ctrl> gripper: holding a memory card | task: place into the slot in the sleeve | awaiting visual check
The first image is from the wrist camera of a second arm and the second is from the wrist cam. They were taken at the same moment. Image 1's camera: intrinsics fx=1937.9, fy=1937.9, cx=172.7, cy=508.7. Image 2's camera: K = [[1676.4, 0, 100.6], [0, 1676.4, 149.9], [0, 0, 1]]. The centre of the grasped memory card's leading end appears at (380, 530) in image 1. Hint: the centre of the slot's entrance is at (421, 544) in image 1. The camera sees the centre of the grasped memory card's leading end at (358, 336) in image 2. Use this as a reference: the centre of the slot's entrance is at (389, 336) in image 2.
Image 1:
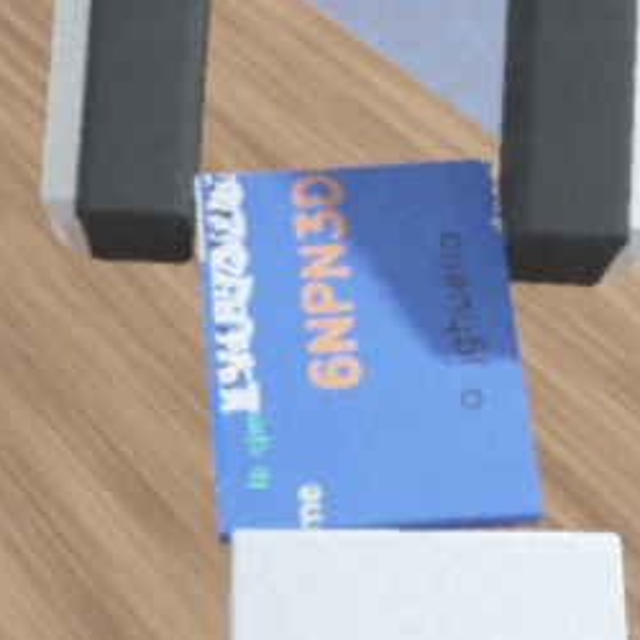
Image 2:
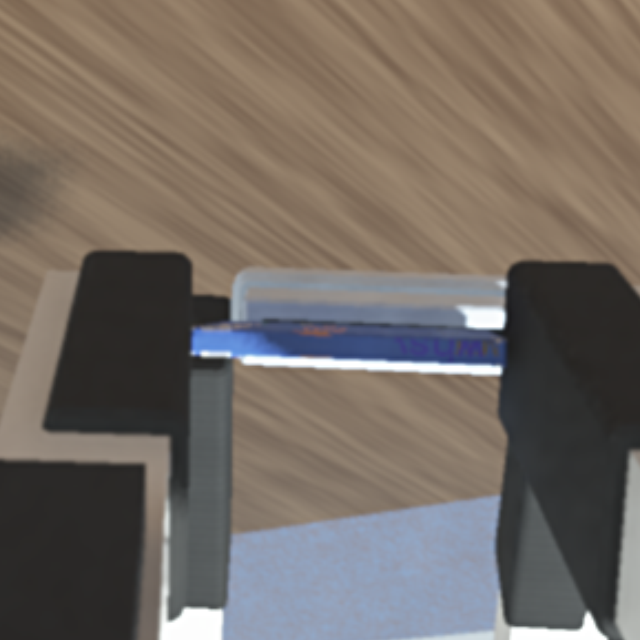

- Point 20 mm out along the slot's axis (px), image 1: (414, 302)
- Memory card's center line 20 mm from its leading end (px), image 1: (355, 299)
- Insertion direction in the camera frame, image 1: [-0.02, 0.94, -0.35]
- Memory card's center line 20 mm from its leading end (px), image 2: (351, 342)
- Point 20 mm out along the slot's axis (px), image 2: (404, 361)
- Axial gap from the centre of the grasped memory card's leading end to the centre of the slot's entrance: 1.1 mm
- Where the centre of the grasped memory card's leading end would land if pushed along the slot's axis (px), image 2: (358, 335)
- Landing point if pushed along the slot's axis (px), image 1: (380, 544)

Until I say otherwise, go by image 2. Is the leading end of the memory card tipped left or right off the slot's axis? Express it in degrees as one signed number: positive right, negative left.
+4

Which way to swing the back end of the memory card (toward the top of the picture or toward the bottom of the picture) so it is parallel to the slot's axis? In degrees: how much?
Down, 4 deg

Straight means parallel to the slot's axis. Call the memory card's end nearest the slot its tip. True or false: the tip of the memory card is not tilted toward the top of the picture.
True

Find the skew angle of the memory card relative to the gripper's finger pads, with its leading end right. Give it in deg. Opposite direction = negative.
+7

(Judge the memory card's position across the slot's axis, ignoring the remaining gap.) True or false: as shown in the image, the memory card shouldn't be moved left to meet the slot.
True
